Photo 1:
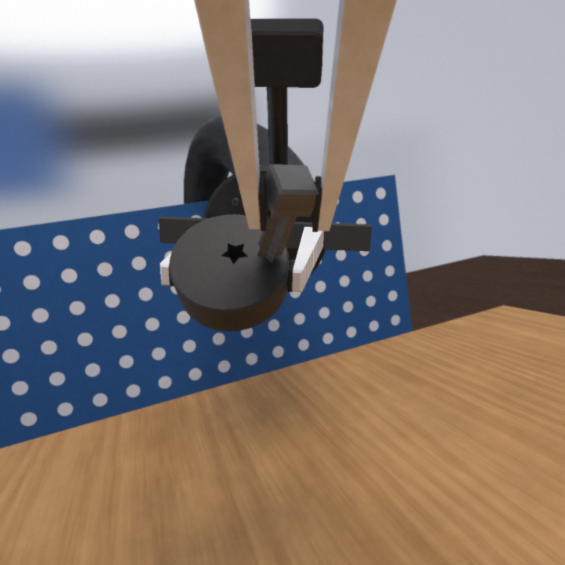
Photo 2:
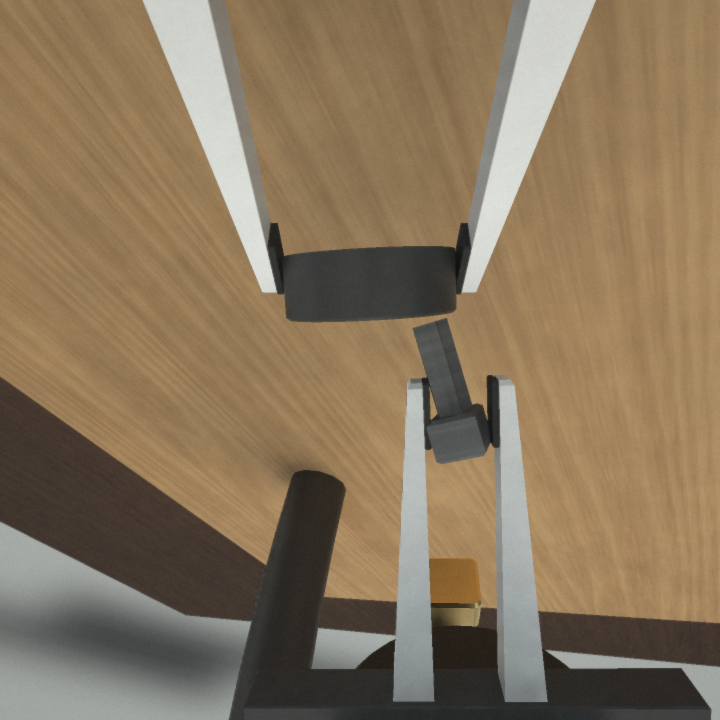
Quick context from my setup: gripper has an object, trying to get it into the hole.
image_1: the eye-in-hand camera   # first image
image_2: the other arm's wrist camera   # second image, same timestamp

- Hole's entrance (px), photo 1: (234, 252)
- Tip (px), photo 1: (268, 252)
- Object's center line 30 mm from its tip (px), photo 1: (289, 191)
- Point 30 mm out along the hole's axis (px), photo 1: (225, 196)
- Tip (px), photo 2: (427, 323)
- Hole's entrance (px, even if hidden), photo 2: (377, 315)
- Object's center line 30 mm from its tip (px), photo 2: (460, 432)
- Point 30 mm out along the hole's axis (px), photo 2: (383, 427)
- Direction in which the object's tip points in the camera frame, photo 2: [-0.29, -0.96, -0.04]
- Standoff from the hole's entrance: 3 mm
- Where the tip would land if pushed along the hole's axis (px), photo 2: (427, 312)
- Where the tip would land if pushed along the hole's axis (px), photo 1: (268, 256)

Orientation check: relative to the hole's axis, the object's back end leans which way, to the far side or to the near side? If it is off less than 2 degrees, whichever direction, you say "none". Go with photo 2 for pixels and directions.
Near side

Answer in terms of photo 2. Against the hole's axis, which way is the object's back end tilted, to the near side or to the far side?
Near side

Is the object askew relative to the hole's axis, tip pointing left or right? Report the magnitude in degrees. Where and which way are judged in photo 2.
Left, 14 degrees

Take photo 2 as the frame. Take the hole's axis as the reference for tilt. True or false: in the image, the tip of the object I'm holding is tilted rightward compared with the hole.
False

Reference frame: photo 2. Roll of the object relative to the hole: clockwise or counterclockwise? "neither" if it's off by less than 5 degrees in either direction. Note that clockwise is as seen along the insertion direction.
Counterclockwise

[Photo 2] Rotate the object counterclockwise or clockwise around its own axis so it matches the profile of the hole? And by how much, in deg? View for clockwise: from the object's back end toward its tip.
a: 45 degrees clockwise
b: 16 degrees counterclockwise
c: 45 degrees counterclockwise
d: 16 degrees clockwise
d

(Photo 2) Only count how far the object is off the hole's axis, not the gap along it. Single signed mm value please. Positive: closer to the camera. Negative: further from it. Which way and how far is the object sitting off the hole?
-1

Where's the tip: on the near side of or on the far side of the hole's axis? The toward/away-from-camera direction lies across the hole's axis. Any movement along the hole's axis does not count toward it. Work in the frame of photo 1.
Near side

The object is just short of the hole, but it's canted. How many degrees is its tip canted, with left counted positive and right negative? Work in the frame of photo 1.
+15°

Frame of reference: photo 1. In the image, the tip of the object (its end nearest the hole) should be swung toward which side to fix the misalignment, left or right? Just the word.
right
